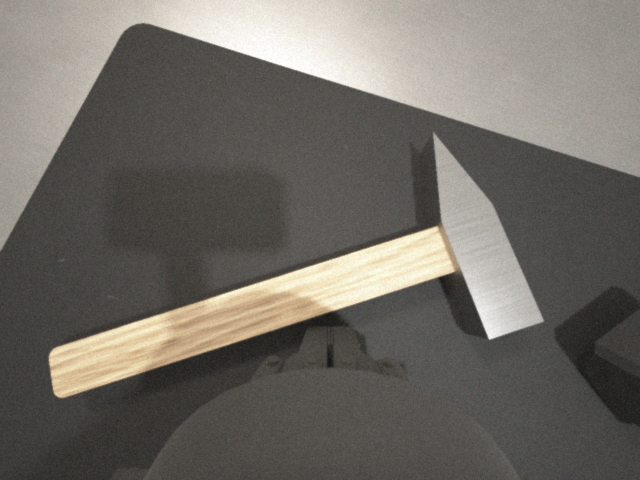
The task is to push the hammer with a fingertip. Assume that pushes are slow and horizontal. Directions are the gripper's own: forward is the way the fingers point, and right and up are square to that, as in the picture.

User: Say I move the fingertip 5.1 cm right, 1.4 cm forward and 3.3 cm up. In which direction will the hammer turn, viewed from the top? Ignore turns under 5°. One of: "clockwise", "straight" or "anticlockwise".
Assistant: clockwise
